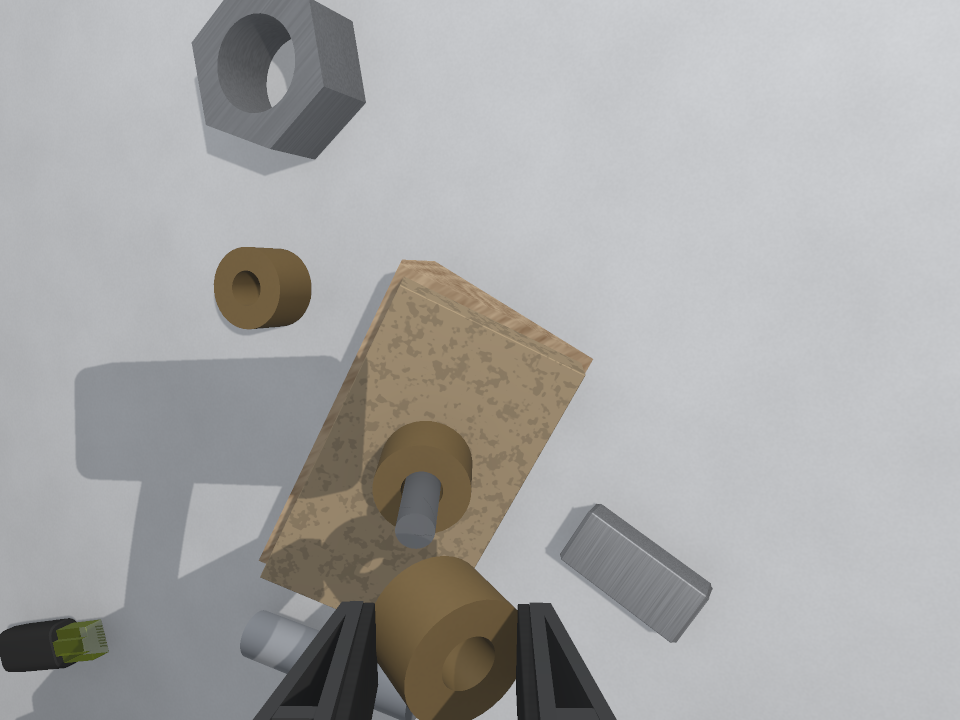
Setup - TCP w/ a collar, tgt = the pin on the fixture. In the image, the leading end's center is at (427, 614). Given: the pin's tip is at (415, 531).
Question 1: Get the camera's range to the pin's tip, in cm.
17.1 cm

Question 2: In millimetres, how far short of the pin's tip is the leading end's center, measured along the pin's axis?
28 mm

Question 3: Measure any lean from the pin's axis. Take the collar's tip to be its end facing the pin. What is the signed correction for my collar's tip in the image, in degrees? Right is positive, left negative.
30.5°

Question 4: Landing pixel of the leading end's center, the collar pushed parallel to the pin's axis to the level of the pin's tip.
(436, 532)

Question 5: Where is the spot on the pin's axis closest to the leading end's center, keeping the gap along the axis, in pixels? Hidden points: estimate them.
(401, 613)
